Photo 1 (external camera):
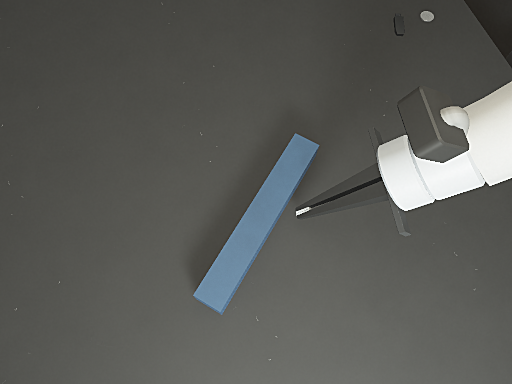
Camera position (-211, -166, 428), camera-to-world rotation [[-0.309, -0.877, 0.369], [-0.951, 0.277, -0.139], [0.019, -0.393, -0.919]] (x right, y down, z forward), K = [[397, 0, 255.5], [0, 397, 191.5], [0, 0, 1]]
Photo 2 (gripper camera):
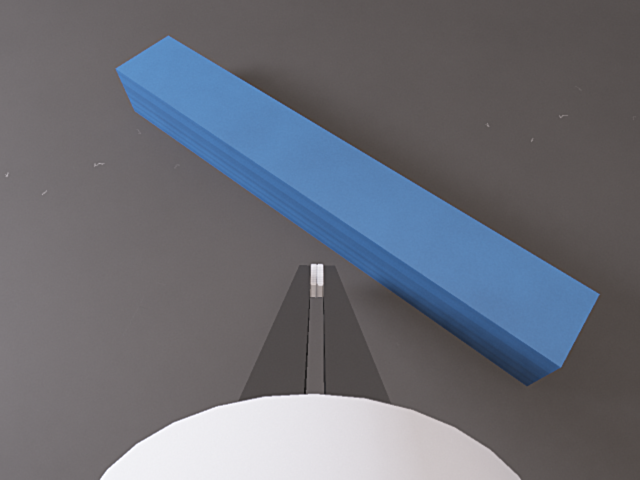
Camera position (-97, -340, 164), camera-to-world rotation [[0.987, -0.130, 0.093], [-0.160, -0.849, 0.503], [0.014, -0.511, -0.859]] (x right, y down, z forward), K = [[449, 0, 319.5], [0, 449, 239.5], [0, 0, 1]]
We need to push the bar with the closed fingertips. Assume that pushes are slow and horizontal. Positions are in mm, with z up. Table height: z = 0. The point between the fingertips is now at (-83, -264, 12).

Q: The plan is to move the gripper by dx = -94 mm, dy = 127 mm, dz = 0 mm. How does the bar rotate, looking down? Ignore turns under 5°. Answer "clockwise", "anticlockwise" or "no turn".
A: no turn

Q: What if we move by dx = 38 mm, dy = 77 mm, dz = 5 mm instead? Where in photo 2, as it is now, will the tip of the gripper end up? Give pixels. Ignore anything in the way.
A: (371, 107)

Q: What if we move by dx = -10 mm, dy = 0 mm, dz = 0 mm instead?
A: (290, 274)

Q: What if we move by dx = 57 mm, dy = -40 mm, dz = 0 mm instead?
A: (499, 351)
